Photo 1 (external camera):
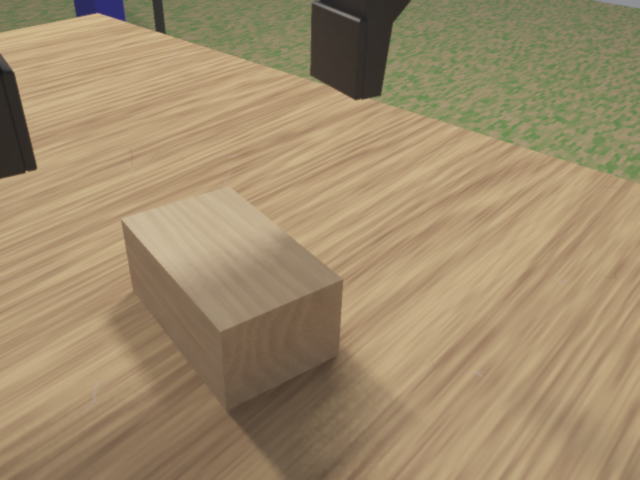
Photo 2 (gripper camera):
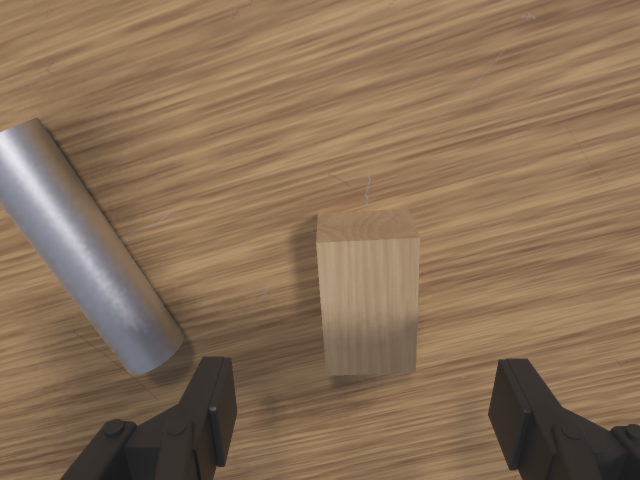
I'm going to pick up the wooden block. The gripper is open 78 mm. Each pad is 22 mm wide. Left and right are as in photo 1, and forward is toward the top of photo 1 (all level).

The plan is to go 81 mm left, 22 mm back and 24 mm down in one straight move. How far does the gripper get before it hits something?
All the way
